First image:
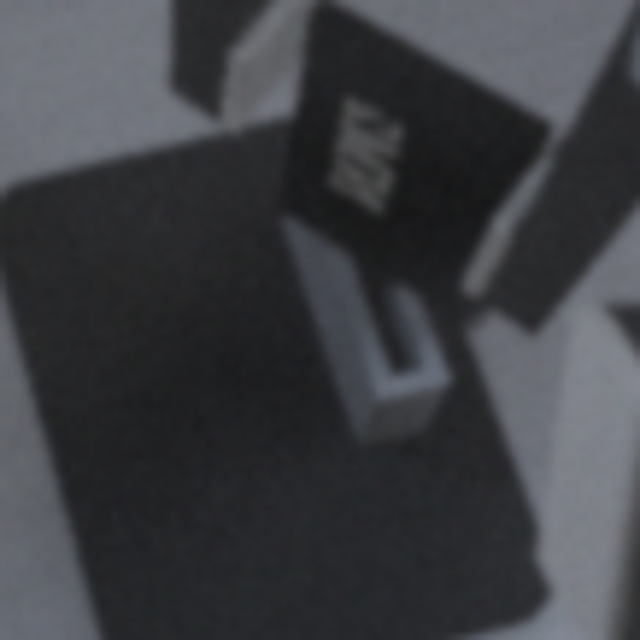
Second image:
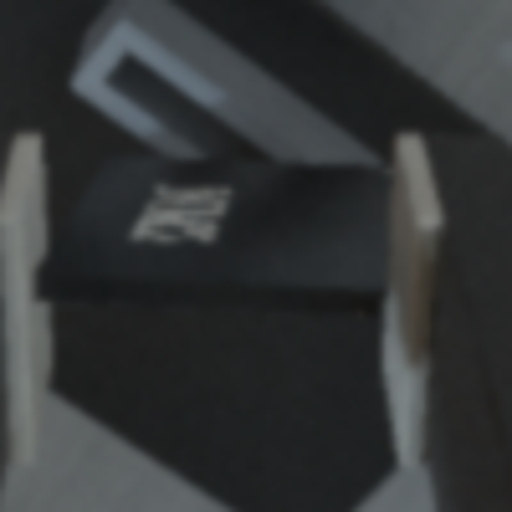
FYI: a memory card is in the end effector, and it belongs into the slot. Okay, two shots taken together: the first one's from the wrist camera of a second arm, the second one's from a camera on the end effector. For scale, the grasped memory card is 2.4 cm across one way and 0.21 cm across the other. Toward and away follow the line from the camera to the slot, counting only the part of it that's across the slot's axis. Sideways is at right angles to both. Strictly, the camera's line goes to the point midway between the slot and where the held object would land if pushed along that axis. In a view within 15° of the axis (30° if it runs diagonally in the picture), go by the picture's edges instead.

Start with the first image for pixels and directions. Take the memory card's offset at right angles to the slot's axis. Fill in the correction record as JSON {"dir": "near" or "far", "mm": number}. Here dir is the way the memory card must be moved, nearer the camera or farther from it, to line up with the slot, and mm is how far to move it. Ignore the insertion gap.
{"dir": "far", "mm": 1.0}
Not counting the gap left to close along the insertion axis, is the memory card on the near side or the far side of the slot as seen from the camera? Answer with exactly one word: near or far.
near
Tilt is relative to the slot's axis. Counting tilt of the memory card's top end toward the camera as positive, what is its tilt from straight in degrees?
-7.3°
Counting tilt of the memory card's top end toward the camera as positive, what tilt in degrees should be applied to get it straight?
7.3°
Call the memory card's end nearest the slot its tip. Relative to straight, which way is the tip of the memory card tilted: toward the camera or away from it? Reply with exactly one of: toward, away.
toward
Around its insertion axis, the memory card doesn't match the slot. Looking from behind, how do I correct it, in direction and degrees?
Clockwise by 37.4°
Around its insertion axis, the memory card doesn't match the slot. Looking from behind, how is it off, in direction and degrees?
Counter-clockwise by 37.4°
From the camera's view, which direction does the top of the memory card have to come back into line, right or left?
Right
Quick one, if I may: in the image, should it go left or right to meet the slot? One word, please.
left
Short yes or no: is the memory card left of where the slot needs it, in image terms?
No
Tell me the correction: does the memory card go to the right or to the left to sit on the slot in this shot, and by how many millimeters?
To the left, 1.2 millimeters
